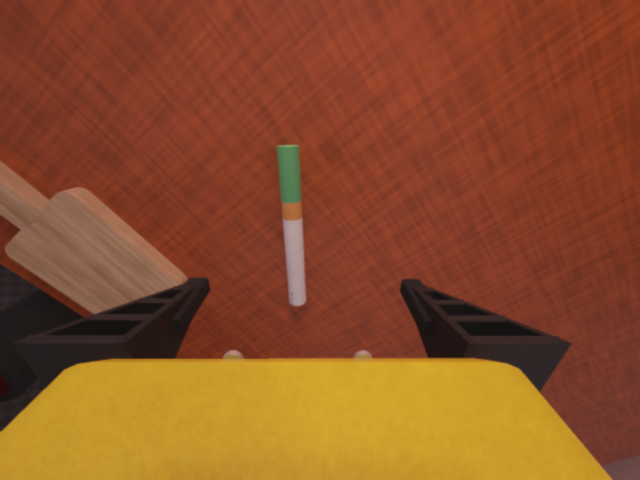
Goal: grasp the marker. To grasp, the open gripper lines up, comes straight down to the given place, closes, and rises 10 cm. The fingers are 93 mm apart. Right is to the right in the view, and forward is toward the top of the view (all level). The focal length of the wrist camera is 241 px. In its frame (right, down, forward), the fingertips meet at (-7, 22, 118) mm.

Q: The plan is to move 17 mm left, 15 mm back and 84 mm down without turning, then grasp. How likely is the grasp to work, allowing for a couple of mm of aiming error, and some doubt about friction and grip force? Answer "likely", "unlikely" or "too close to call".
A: too close to call

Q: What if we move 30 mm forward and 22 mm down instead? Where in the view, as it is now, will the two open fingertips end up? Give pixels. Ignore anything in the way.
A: (215, 210) and (395, 212)

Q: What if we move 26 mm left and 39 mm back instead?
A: (175, 342) and (343, 343)
